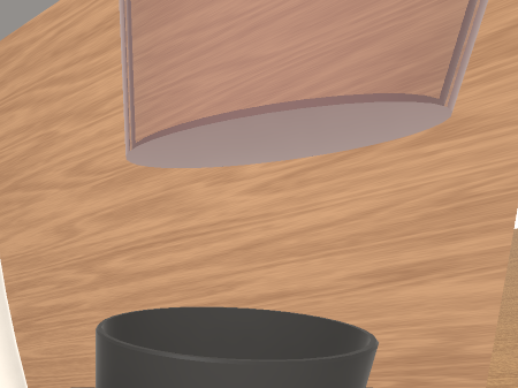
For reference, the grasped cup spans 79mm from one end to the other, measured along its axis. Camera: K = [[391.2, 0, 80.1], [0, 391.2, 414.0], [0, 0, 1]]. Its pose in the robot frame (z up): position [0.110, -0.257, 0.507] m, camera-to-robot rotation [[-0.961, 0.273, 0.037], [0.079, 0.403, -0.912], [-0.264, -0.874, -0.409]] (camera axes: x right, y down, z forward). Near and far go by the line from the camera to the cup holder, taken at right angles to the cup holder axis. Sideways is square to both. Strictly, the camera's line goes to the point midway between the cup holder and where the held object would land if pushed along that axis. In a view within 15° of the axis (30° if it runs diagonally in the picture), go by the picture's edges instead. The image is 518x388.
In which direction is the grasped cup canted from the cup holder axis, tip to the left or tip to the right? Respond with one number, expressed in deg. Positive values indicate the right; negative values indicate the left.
2
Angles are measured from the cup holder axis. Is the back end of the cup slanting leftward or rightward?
It slants leftward.
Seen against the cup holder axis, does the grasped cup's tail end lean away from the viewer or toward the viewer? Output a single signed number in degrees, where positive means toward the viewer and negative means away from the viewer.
2
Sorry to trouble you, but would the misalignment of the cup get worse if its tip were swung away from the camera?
Yes
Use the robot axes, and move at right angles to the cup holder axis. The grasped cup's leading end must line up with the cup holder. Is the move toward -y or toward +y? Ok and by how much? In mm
-y, 1 mm
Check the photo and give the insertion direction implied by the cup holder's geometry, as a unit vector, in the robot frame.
[0.25, 0.00, -0.97]
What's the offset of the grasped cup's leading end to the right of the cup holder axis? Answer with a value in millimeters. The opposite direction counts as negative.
3
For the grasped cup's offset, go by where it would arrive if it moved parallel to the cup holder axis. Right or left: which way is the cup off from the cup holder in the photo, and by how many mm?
Right, 3 mm
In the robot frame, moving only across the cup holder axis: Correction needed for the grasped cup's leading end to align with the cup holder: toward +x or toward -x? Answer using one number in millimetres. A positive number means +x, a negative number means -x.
3
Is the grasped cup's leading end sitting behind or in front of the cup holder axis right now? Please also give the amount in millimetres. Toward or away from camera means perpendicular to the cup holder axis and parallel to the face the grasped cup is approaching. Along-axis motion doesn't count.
0 mm
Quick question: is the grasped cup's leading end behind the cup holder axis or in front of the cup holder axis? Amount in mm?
0 mm
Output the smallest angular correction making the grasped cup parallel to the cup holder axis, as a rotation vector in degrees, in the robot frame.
[1, -2, 0]
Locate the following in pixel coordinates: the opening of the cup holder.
[223, 326]
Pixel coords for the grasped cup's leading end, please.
[266, 145]
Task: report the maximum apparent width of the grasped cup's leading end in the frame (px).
328 px
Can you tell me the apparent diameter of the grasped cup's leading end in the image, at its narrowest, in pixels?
49 px
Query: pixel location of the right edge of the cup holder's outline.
[366, 333]
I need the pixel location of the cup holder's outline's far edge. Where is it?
[227, 307]
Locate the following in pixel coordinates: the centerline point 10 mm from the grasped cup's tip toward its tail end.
[275, 66]
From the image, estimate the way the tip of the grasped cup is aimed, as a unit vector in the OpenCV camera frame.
[0.06, 0.91, 0.42]
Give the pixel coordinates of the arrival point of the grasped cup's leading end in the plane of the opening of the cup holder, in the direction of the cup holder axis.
[239, 326]
